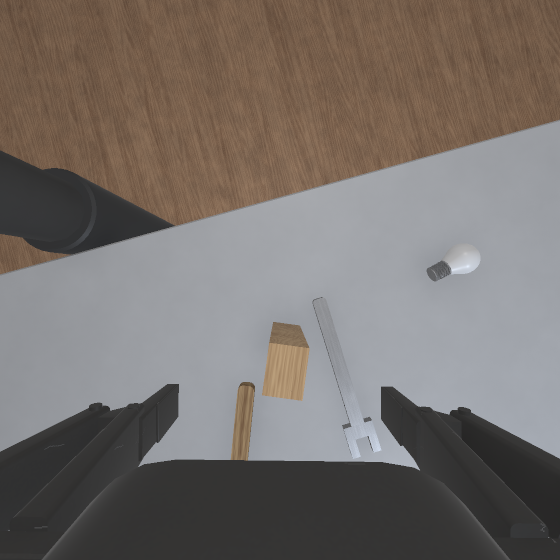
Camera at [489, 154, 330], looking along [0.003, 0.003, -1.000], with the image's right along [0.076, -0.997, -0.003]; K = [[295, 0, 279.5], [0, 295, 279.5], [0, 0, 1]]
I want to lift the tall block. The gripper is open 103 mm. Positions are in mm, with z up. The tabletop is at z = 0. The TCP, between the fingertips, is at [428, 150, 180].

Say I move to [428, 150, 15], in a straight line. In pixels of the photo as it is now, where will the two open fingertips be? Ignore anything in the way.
[232, 337] and [328, 338]

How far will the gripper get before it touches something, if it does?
About 158 mm
